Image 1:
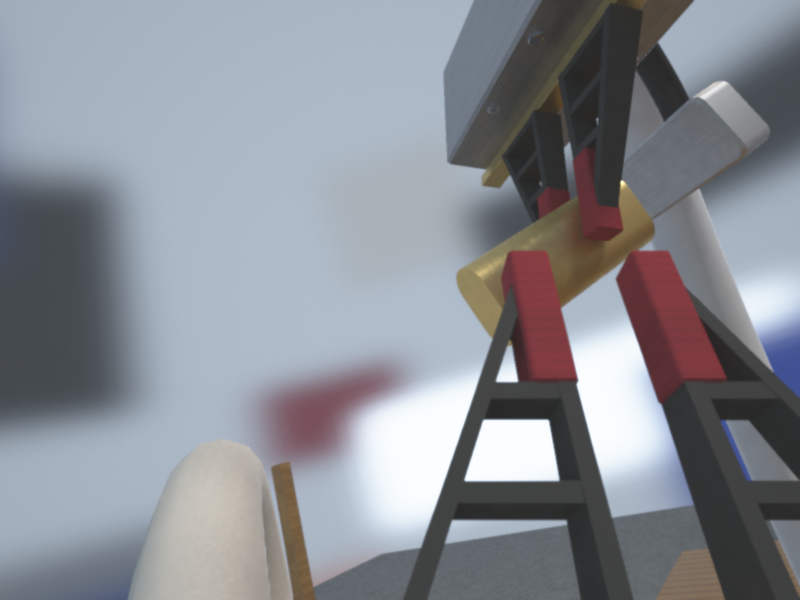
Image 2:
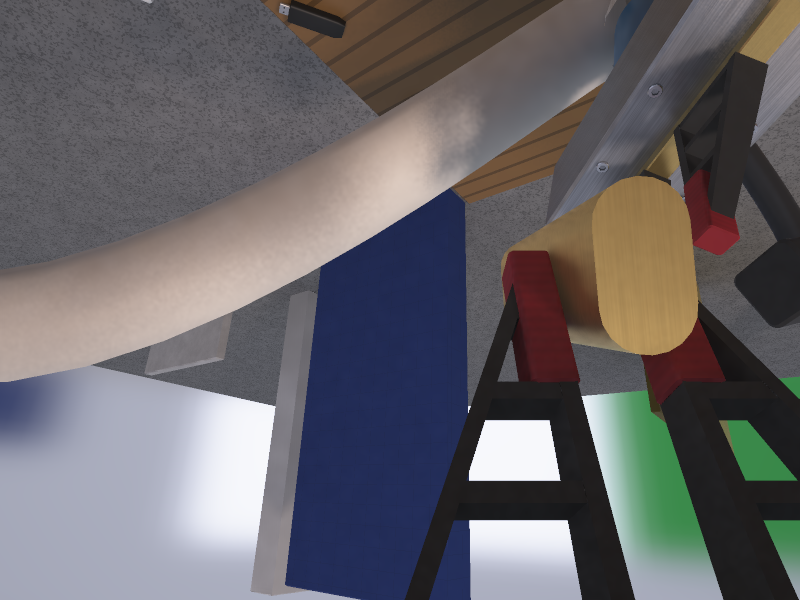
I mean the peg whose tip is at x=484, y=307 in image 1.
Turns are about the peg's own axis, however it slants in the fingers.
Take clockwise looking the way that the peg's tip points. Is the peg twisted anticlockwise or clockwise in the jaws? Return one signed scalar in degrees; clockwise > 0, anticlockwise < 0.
-4

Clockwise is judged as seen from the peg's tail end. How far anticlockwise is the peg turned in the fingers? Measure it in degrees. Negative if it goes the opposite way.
4

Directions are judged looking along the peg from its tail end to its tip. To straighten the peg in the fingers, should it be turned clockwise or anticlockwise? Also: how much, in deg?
Clockwise, 4°
